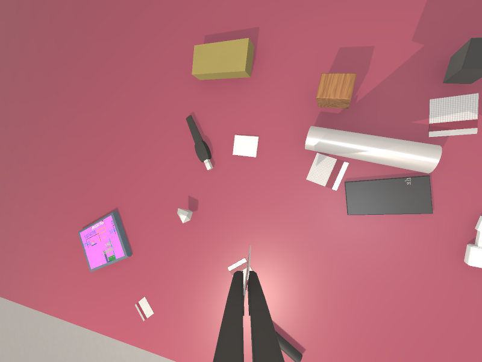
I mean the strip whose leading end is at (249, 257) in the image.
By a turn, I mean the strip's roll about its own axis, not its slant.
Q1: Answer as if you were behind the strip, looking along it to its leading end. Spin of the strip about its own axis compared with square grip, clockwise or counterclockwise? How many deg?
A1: counterclockwise, 6 deg
